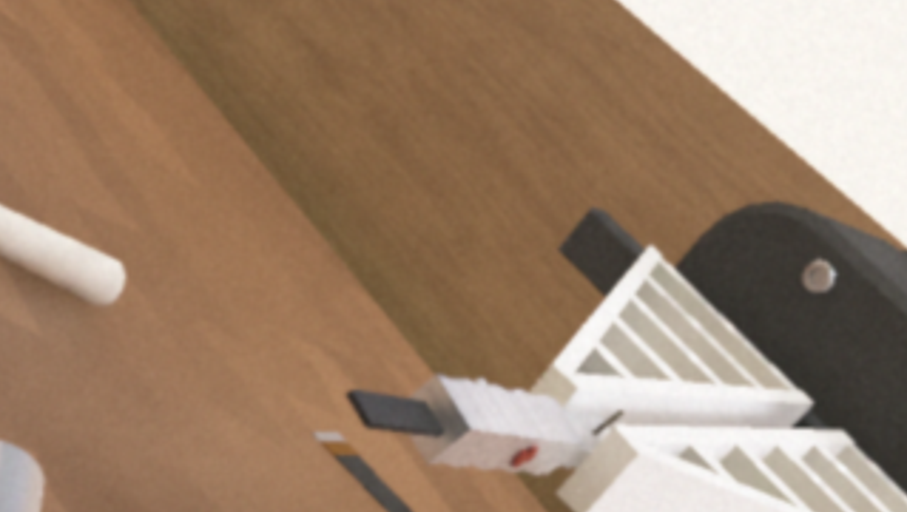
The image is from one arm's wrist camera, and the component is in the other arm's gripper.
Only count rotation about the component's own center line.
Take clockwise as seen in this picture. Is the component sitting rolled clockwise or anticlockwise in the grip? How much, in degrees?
11° clockwise
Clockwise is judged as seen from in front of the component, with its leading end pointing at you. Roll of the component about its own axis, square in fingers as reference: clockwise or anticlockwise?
clockwise
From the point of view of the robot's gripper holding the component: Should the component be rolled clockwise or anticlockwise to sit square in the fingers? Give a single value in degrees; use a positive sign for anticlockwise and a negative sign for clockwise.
-11
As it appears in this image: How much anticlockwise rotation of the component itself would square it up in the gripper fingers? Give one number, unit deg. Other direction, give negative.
11
